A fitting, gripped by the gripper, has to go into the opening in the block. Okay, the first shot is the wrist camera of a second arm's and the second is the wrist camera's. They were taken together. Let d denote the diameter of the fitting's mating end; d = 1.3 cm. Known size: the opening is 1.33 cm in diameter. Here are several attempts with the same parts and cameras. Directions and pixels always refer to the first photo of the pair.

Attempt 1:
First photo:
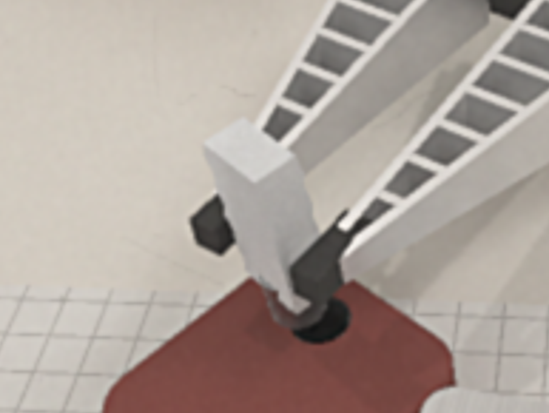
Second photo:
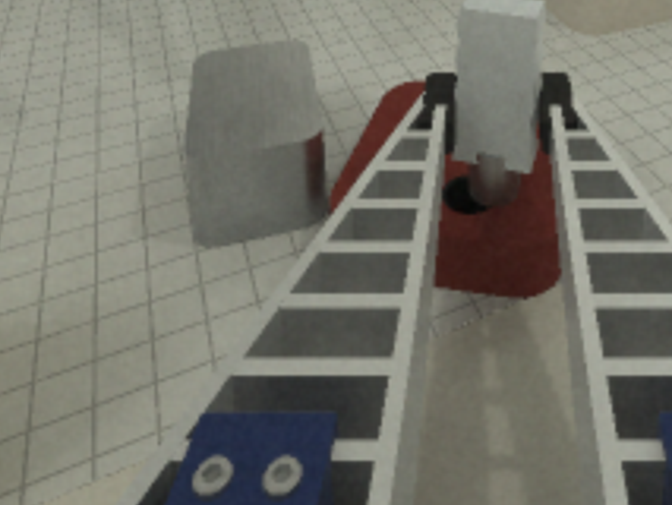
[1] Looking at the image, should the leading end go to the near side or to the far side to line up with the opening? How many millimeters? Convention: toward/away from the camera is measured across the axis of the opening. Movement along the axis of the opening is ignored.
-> near side, 4 mm
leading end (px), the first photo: (299, 308)
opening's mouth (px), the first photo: (320, 319)
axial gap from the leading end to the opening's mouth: 1 mm

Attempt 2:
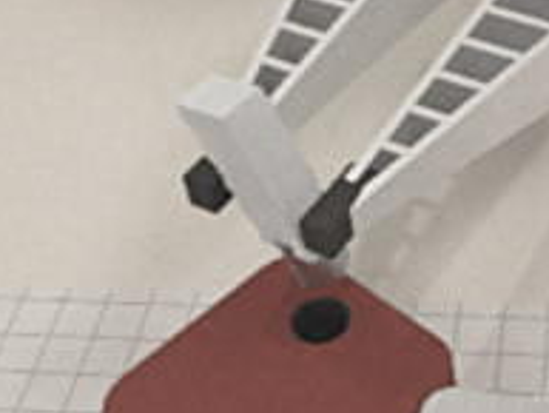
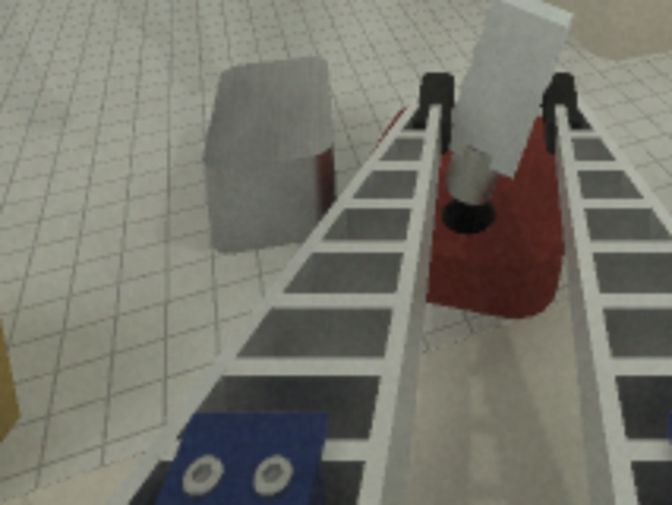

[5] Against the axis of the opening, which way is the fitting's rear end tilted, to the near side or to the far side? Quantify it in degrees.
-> far side, 10.7°

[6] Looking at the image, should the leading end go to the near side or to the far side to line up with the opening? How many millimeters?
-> near side, 4 mm
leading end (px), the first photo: (326, 269)
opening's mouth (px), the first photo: (320, 319)
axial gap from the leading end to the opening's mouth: 12 mm

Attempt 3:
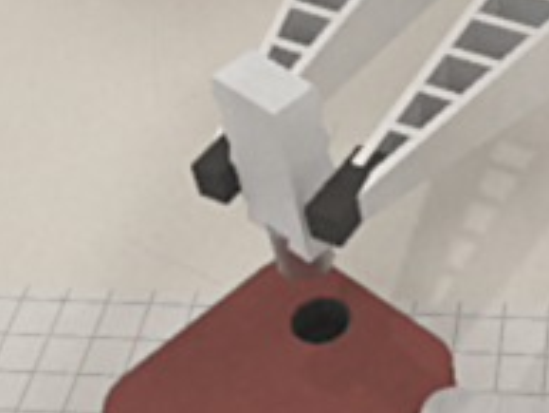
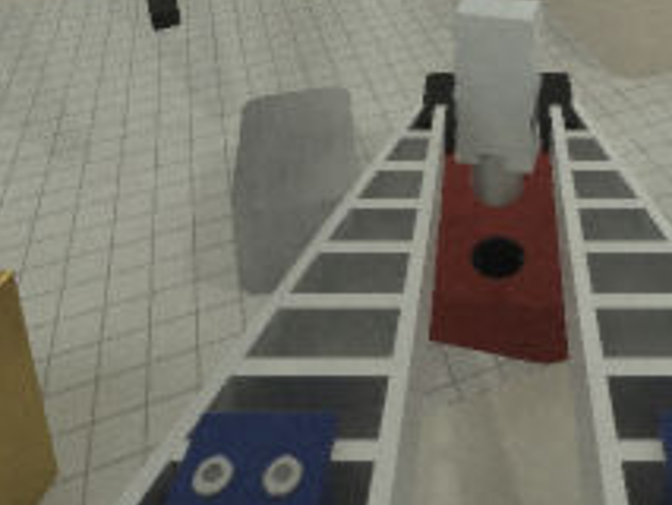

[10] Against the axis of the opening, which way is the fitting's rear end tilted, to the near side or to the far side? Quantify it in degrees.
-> 0.0°

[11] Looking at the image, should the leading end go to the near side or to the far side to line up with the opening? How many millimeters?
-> 0 mm
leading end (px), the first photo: (306, 259)
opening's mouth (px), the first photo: (320, 319)
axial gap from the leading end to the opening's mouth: 21 mm

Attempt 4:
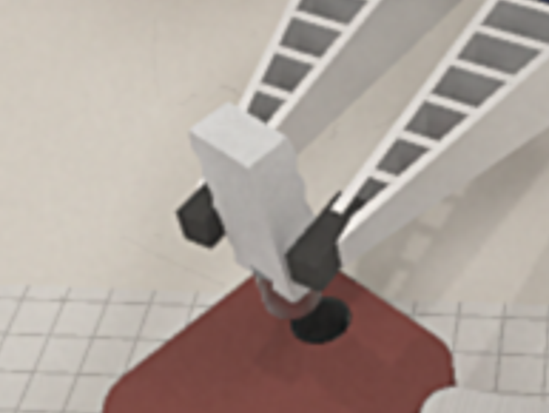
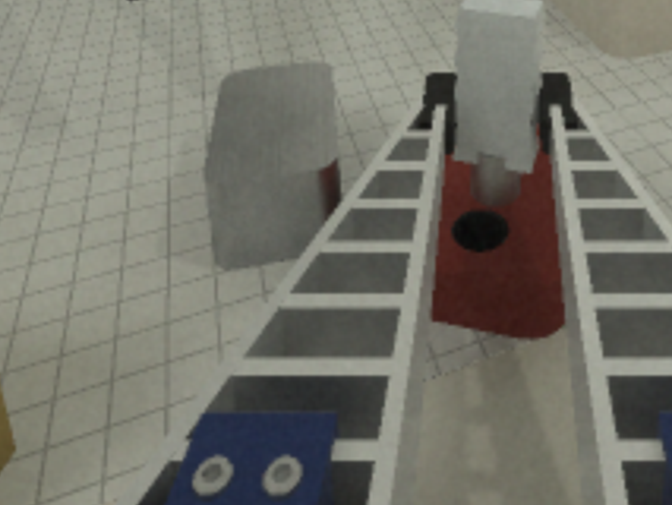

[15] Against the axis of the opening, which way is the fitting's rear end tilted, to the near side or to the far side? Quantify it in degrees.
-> near side, 0.1°
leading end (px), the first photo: (293, 297)
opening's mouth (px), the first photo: (320, 319)
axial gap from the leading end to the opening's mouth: 9 mm

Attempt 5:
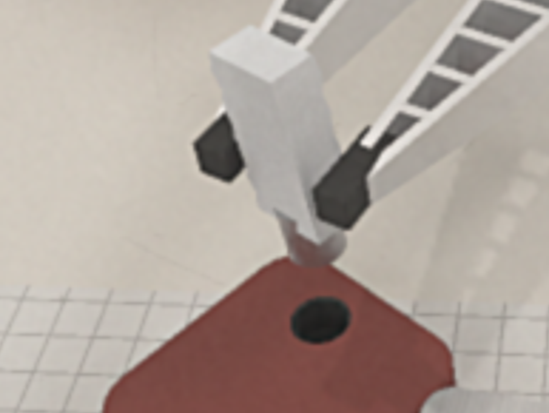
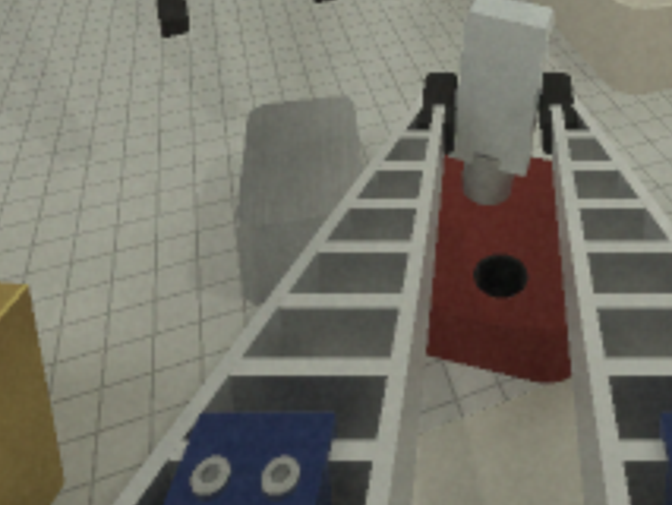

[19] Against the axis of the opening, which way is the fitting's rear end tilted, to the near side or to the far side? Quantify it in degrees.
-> far side, 4.3°

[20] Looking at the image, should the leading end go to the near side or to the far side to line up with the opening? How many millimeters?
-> far side, 3 mm
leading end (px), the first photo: (318, 247)
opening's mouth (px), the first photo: (320, 319)
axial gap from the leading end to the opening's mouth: 28 mm

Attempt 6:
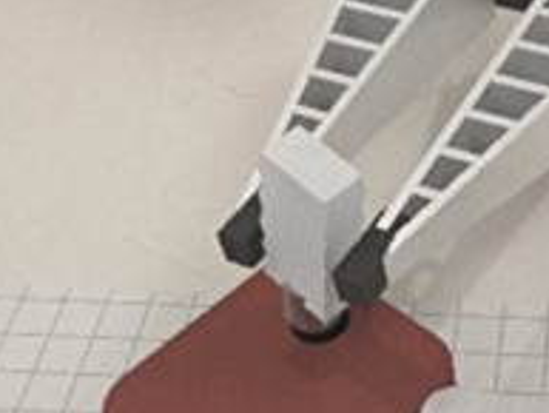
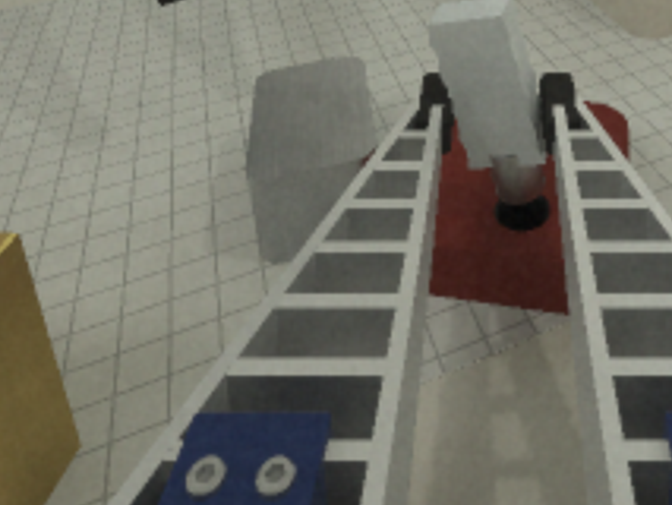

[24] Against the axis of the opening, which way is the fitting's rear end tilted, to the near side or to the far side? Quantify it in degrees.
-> near side, 7.7°

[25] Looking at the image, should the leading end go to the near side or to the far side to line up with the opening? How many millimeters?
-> far side, 1 mm
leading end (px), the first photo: (312, 309)
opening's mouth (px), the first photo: (320, 319)
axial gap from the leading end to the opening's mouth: 6 mm
